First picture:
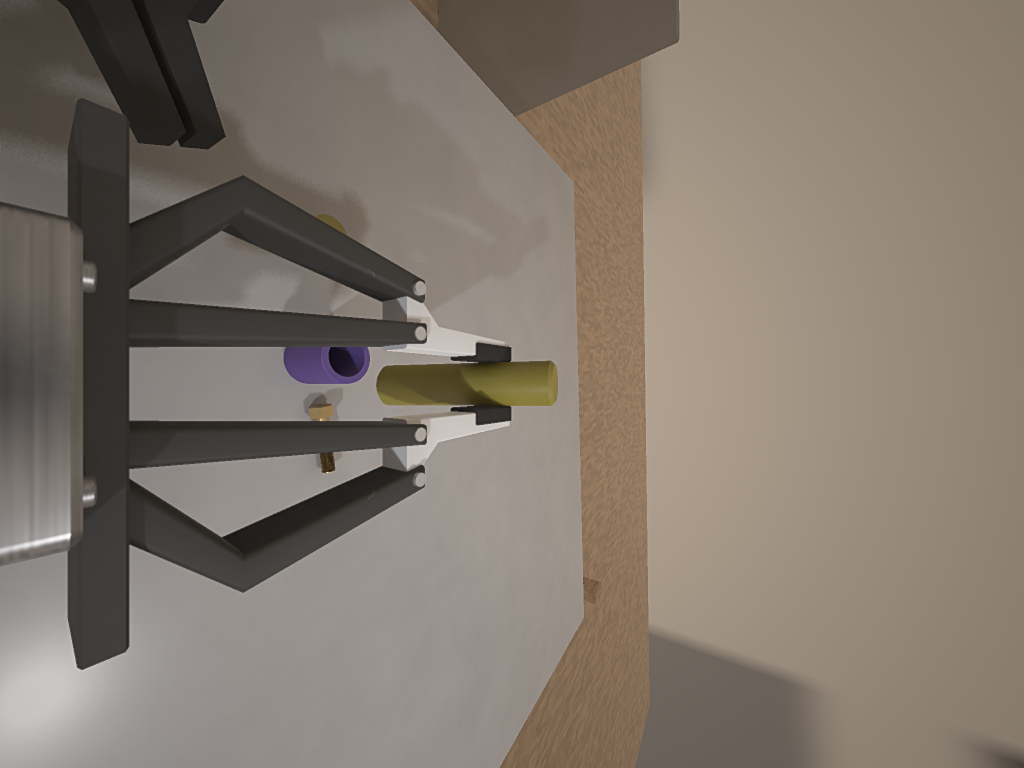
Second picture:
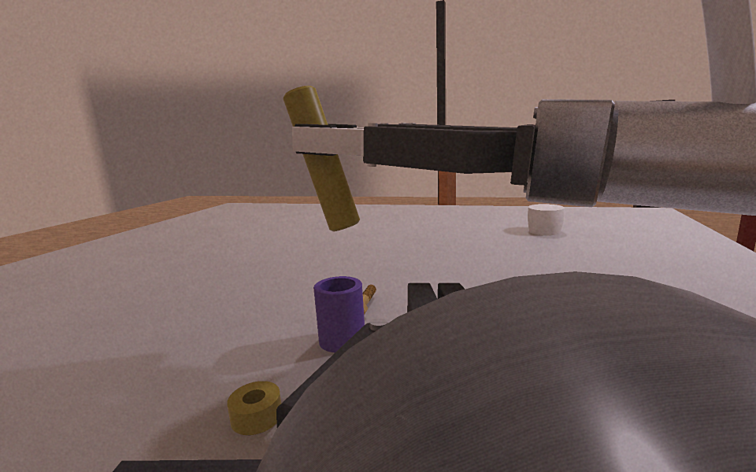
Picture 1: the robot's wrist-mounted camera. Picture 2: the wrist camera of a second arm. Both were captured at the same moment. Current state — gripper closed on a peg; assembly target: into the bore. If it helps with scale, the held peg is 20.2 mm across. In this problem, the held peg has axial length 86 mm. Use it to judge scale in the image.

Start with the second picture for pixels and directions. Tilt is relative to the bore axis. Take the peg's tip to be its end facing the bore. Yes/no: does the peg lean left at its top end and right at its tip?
yes

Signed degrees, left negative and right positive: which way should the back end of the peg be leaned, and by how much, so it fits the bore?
+15°

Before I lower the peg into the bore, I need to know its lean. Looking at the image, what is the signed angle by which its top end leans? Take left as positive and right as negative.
15°

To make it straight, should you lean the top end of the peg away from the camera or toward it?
toward

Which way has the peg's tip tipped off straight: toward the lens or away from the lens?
Toward the lens, by 7°.

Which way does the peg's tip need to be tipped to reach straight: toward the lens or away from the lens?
Away from the lens, by 7°.

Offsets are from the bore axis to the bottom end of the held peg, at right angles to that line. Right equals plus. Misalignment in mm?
7.5 mm

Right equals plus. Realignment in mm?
-7.5 mm

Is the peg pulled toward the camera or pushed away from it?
pushed

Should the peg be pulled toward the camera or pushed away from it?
pulled

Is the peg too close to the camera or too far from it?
Too far
